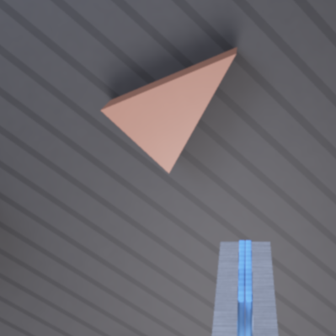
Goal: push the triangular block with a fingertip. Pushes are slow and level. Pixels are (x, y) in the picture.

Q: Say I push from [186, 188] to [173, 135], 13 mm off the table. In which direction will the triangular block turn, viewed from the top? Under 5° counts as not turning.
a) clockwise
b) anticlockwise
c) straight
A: a
